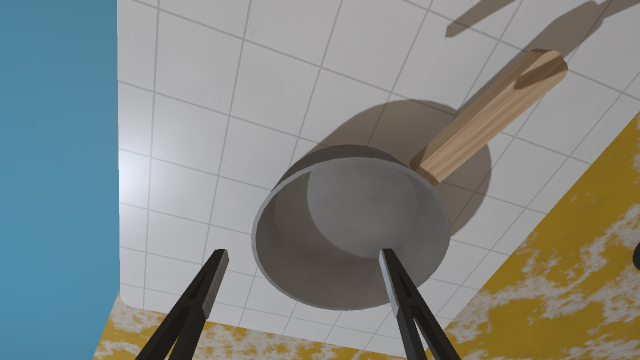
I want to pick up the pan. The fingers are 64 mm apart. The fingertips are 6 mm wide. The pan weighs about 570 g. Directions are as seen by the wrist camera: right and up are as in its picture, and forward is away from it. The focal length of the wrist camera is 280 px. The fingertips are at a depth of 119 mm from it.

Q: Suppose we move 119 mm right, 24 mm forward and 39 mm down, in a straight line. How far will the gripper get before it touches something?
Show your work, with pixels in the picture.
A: Path of the gripper's tip: (304, 254) to (540, 319)
Height above the table: 128 mm to 128 mm
Nothing is in the way.
Answer: All the way
